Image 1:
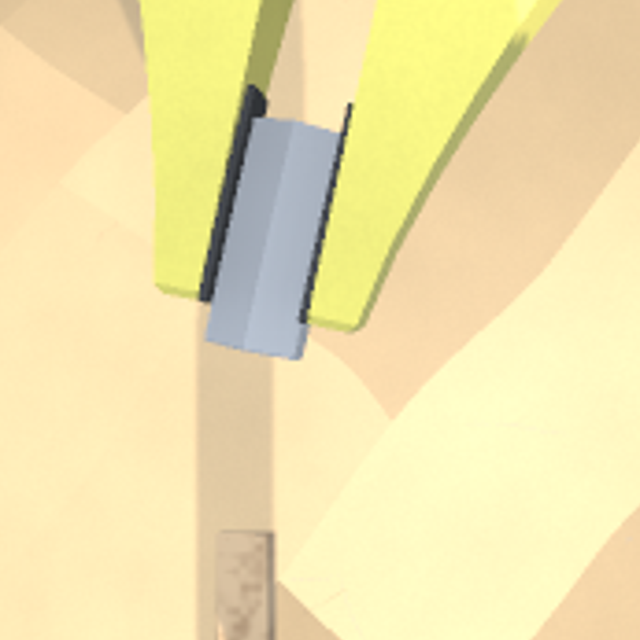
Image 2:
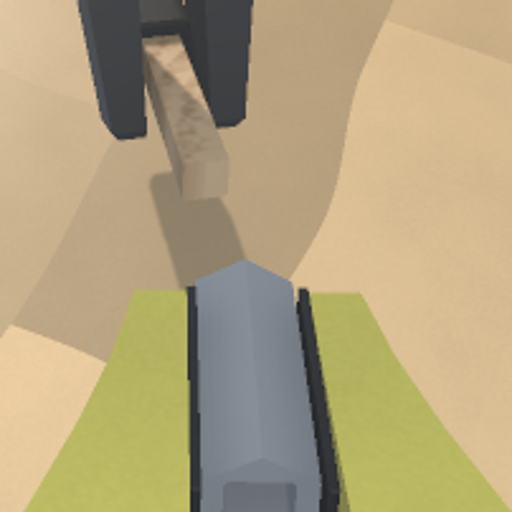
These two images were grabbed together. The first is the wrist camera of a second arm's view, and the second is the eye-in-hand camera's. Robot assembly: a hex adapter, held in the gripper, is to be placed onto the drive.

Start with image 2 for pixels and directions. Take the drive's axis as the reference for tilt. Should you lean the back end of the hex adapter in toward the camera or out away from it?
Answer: away
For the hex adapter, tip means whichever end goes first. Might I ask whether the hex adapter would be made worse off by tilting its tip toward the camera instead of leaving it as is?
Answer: No
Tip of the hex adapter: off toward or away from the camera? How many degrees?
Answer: Away, 9°
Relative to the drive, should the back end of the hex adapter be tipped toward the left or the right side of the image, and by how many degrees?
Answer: Toward the right side, 10 degrees
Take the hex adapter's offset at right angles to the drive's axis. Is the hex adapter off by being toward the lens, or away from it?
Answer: Toward the lens, 1 mm.
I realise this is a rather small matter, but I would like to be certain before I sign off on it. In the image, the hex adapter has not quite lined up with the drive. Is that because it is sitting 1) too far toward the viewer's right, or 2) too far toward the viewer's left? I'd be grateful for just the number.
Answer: 2
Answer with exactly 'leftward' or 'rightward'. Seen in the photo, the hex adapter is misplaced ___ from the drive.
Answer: leftward
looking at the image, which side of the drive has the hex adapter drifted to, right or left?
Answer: left
